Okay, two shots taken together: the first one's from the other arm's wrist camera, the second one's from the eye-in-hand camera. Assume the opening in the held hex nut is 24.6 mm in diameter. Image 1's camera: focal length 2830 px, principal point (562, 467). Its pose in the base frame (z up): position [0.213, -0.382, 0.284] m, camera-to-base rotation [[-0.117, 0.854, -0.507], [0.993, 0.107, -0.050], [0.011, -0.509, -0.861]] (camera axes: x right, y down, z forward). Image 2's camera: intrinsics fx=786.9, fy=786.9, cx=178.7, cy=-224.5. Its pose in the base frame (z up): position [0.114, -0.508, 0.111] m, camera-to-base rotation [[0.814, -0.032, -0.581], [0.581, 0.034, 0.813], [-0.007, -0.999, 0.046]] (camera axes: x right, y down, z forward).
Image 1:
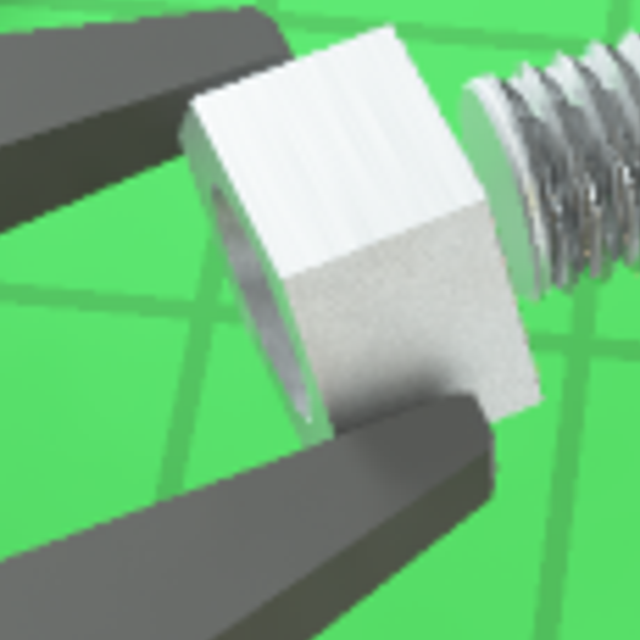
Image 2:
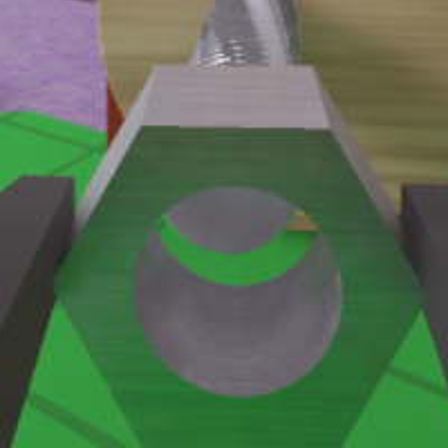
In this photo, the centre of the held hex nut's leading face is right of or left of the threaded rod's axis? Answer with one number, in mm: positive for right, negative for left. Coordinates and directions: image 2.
+2.0

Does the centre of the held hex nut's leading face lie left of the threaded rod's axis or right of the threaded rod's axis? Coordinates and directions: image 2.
right

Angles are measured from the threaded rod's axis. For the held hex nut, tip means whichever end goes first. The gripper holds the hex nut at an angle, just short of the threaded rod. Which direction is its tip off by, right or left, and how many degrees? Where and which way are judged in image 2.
Left, 5 degrees

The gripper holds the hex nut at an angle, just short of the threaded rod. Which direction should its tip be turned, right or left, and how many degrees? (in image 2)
Right, 5 degrees

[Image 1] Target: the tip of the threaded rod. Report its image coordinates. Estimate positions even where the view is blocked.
(495, 194)

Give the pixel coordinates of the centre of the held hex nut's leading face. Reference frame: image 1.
(451, 226)

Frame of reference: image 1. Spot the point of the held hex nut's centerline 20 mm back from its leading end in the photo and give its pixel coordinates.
(264, 300)

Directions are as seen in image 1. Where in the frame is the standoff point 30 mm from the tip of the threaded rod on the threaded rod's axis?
(206, 279)

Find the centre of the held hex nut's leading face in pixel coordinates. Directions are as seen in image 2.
(235, 199)

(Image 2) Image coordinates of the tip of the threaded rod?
(224, 178)

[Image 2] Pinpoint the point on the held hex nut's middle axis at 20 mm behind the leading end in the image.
(236, 289)

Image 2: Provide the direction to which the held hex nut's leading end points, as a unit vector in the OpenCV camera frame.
[0.07, 0.01, 1.00]

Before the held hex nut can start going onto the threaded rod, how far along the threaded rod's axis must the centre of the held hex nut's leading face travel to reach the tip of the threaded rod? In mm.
5.4 mm

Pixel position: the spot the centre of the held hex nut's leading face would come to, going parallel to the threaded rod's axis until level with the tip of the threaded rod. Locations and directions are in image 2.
(238, 181)

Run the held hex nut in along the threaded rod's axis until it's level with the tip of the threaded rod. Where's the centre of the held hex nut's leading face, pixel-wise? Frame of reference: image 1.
(502, 211)
